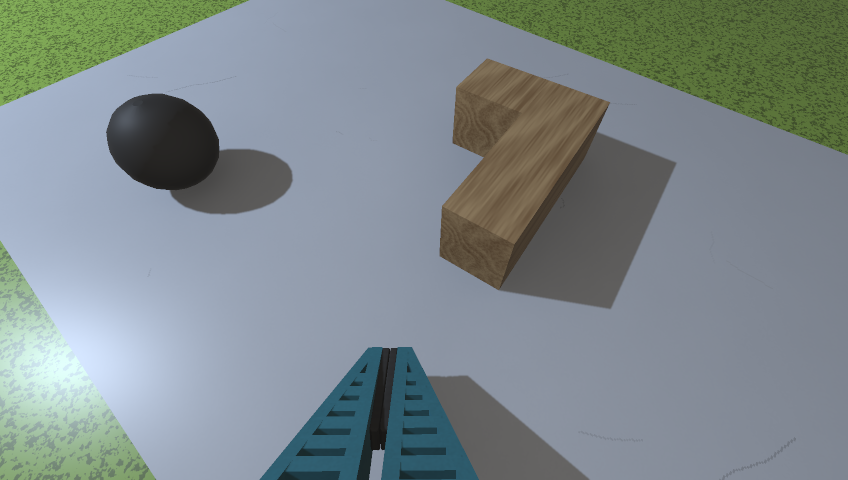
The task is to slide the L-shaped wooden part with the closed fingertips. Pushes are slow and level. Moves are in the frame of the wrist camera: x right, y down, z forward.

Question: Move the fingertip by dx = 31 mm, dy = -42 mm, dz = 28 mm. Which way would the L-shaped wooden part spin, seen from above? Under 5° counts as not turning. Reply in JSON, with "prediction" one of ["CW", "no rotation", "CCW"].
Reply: {"prediction": "no rotation"}

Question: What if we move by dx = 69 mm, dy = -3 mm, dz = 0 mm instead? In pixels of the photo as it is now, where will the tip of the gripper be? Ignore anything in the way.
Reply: (628, 344)

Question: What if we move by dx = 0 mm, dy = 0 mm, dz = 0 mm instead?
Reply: (389, 356)

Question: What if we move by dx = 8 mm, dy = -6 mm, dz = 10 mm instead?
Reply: (419, 326)
